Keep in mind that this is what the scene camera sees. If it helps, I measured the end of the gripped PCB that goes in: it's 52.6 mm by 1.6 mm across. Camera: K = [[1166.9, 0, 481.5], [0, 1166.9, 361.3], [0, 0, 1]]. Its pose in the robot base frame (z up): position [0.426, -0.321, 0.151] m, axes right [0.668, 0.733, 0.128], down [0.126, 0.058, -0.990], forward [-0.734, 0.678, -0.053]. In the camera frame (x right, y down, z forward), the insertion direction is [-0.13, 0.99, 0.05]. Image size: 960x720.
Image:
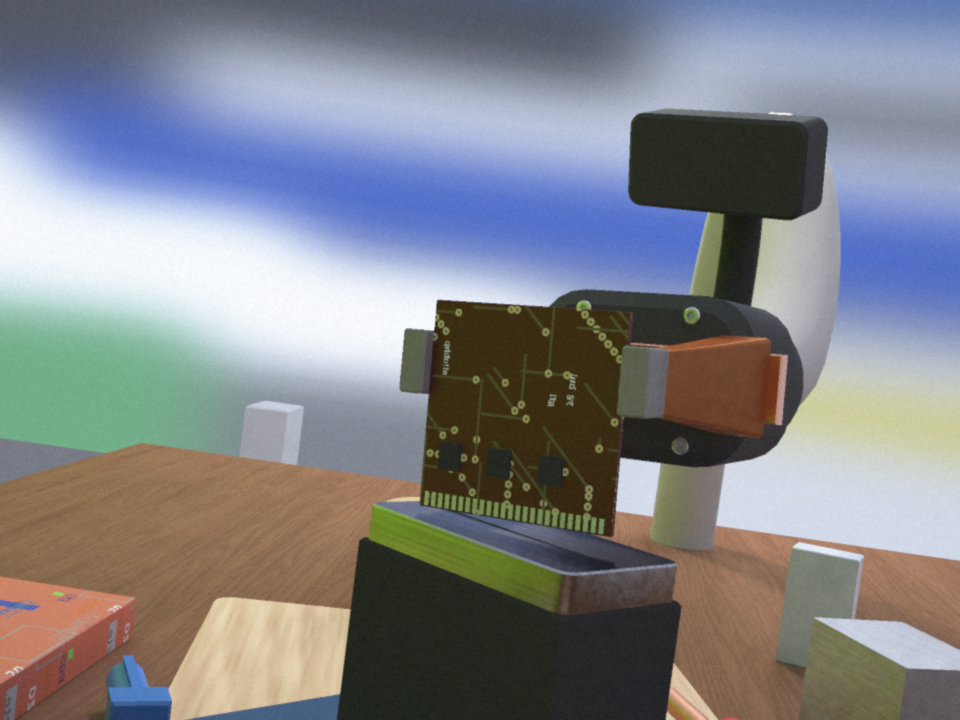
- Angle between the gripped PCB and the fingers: 90.0 degrees

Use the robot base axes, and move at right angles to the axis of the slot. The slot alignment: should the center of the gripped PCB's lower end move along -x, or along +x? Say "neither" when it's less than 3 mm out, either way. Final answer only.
neither
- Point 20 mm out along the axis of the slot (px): (523, 451)
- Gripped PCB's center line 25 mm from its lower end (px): (521, 418)

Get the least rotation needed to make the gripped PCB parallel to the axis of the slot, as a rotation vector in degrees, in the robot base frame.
[0, 3, 0]
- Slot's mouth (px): (512, 531)
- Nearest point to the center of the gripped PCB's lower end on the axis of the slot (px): (514, 518)

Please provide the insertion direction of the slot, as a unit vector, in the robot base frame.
[0.00, 0.00, -1.00]
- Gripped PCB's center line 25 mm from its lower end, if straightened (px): (525, 419)
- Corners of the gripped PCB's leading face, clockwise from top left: (421, 506), (424, 505), (611, 536), (608, 537)

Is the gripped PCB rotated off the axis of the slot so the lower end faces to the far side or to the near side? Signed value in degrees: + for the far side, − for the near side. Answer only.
-2.0
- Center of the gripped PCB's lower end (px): (512, 520)
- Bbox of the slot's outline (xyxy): [441, 508, 593, 558]

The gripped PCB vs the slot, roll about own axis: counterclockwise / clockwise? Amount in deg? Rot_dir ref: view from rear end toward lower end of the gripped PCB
18.6 degrees counterclockwise
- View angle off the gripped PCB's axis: 81.5 degrees
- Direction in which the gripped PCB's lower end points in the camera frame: [-0.08, 1.00, 0.02]
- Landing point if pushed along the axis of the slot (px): (510, 534)
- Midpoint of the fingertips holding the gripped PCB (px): (517, 370)

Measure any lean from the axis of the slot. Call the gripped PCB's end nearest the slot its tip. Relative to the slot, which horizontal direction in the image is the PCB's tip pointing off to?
Right

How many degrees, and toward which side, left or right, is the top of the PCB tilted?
2.6 degrees, left
